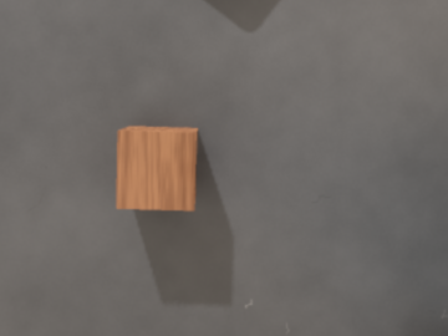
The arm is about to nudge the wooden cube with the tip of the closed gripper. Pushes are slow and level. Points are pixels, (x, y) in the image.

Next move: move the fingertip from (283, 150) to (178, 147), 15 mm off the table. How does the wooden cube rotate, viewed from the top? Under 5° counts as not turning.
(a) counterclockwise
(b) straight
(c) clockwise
a
